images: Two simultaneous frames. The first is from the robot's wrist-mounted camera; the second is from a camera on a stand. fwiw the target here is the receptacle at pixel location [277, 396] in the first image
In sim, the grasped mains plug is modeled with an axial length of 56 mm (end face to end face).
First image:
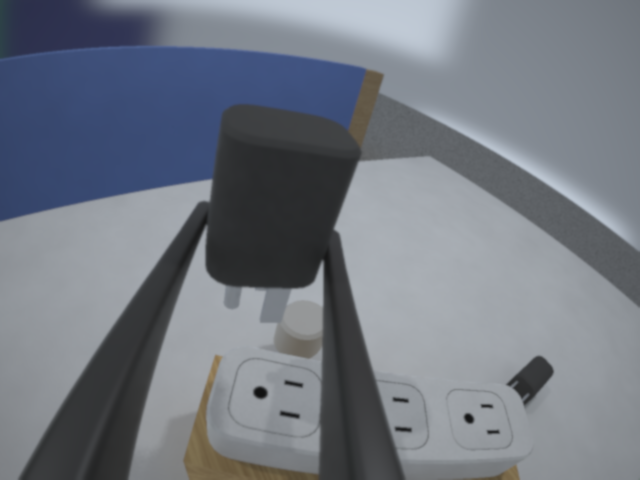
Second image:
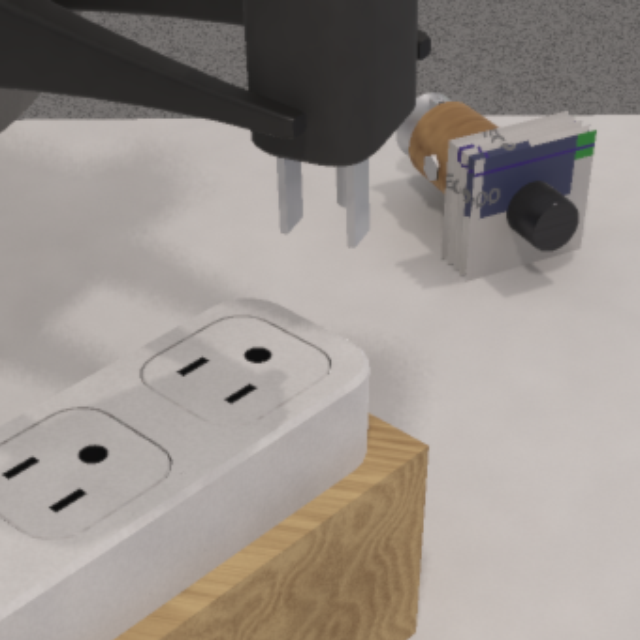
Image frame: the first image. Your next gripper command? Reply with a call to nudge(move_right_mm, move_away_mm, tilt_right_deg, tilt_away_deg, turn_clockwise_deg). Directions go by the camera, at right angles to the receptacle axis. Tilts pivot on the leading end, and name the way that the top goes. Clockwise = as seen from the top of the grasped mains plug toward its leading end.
nudge(14.7, -11.6, -2, 1, 18)
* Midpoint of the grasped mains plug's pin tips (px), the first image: [250, 304]
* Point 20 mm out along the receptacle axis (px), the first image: [287, 365]
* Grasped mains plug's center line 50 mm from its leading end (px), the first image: [285, 151]
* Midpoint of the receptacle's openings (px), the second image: [236, 368]
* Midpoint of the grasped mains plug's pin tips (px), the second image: [336, 219]
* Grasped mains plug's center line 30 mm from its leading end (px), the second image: [333, 58]
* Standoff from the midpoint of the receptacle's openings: 30.4 mm
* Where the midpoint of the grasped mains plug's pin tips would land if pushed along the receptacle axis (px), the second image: [334, 359]
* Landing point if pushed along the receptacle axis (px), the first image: [242, 360]
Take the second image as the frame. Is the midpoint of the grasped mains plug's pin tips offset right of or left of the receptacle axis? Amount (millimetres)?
Right, 18.6 mm
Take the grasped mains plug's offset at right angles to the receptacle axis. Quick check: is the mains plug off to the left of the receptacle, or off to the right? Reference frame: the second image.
It's off to the right.
